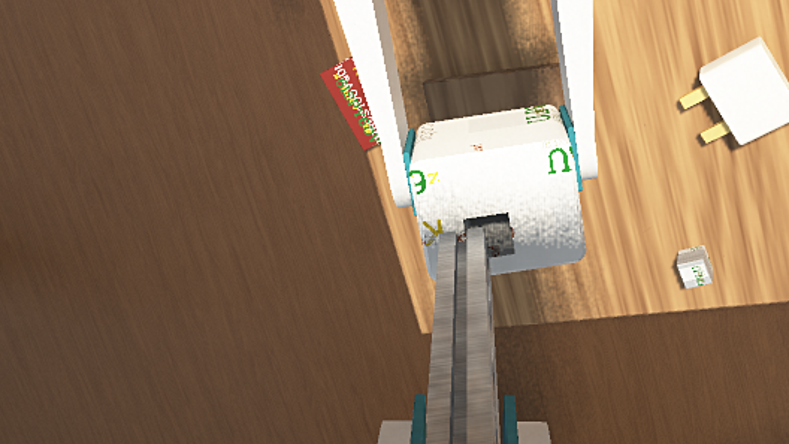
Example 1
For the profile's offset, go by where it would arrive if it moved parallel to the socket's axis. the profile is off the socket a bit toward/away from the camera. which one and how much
away, 2.3 mm
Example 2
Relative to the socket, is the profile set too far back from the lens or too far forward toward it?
Too far back from the lens, 2.3 mm.
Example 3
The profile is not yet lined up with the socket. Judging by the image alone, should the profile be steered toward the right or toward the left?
Toward the right
